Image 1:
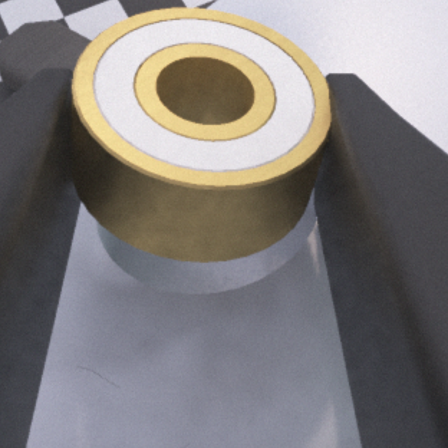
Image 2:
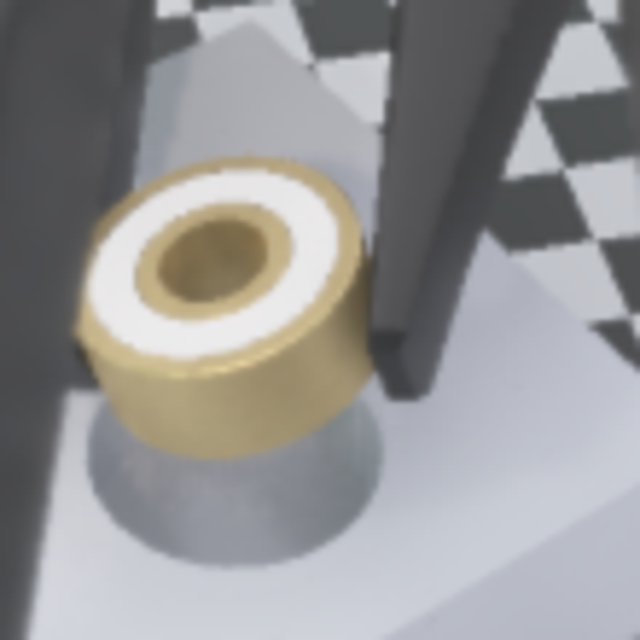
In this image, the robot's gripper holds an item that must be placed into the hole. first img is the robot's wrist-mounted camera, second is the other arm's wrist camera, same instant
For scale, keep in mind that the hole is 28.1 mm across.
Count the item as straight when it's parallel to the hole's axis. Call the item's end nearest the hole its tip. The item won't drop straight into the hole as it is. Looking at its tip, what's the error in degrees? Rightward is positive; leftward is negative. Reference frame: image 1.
-15°

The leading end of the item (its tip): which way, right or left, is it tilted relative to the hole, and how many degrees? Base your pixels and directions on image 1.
Left, 15°

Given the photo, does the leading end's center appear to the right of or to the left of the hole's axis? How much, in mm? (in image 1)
1 mm left

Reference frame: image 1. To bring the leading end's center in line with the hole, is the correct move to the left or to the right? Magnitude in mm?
1 mm right

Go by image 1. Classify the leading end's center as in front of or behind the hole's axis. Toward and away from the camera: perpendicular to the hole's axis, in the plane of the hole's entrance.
In front

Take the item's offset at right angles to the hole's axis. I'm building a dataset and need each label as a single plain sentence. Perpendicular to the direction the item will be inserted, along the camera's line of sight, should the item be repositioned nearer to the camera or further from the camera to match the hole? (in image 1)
It should be repositioned further from the camera.

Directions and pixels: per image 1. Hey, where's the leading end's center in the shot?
(192, 166)

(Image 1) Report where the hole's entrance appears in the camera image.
(207, 199)

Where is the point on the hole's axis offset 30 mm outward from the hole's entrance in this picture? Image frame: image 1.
(165, 8)

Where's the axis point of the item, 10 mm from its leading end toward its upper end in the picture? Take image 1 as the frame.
(203, 101)

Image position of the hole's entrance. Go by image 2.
(235, 451)

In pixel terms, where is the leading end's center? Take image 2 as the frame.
(245, 345)

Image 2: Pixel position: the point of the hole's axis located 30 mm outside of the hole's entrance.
(239, 227)

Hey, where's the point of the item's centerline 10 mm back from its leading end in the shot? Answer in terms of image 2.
(217, 272)

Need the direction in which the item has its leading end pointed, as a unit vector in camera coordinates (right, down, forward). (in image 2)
[0.20, 0.70, 0.68]

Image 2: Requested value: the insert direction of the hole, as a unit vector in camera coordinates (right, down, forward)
[-0.06, 0.72, 0.69]

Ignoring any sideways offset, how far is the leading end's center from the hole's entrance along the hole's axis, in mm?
11 mm

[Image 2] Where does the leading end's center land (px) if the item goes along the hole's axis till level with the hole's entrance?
(243, 420)

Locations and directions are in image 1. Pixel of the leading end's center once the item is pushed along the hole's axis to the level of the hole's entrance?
(205, 224)

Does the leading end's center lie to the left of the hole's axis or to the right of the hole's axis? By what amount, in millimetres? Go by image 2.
1 mm right
